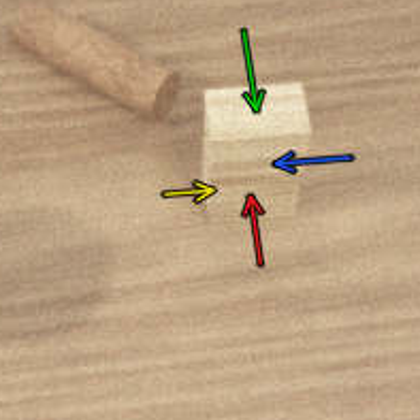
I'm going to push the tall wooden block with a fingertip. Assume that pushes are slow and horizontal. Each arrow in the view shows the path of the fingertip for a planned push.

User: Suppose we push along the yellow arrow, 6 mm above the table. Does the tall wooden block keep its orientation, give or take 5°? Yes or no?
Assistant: Yes

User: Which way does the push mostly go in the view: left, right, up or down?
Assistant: right
